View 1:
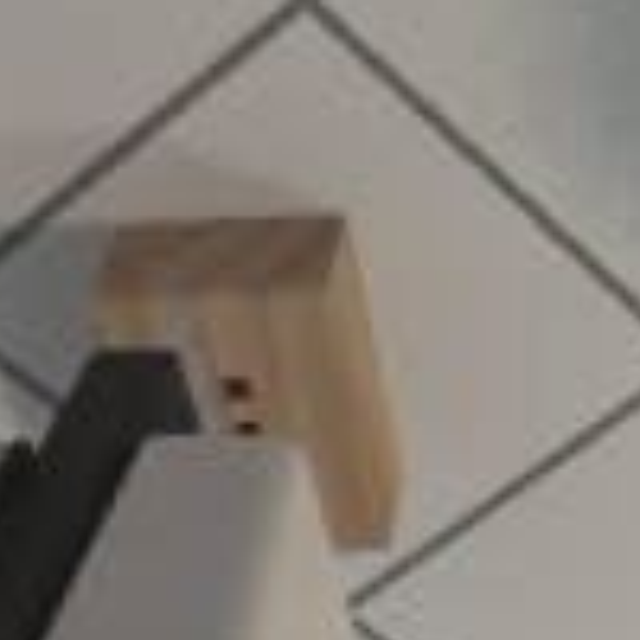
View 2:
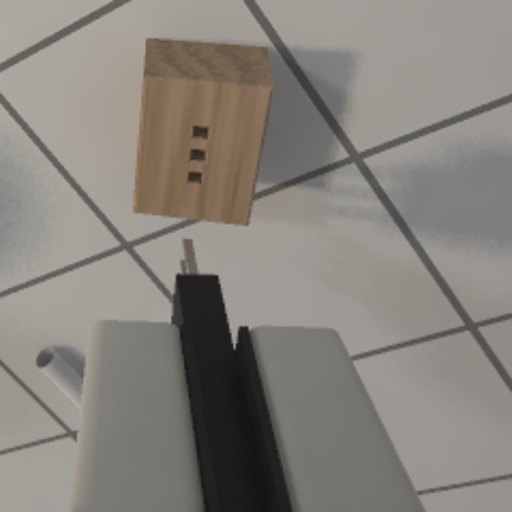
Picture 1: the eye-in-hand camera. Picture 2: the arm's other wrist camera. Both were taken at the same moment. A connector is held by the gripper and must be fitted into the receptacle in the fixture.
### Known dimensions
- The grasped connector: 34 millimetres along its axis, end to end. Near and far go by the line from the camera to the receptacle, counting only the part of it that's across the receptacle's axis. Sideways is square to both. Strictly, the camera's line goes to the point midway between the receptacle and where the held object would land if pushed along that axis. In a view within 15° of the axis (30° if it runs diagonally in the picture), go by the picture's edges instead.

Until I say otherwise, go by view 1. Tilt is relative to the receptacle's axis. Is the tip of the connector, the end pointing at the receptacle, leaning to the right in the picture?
Yes
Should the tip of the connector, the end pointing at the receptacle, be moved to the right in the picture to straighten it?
No
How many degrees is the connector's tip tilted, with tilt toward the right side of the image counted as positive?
5.9°
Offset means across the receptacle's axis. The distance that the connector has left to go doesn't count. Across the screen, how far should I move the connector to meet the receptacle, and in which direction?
3.8 mm to the right
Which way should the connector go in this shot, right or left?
It should go right.
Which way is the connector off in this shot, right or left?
It's off to the left.
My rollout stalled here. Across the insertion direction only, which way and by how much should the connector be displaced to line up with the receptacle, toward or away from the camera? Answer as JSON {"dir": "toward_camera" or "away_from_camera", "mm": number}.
{"dir": "away_from_camera", "mm": 10.0}
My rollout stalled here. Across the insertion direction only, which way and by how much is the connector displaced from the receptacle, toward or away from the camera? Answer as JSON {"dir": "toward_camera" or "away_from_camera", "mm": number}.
{"dir": "toward_camera", "mm": 10.0}
